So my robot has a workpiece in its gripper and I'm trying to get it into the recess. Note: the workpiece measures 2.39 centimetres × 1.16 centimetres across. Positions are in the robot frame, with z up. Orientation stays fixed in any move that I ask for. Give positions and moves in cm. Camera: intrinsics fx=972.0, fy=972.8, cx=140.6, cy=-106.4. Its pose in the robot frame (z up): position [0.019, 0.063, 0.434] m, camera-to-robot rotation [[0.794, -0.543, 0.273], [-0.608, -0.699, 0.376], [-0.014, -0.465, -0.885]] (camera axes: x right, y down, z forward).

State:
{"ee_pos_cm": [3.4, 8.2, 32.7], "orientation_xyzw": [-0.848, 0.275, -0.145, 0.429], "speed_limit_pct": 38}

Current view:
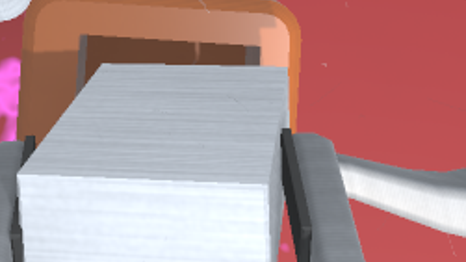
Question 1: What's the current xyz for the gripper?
[3.4, 8.2, 32.7]
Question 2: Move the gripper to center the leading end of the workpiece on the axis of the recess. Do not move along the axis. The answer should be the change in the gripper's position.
[-0.2, 0.3, 0.1]
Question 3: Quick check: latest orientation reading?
[-0.848, 0.275, -0.145, 0.429]
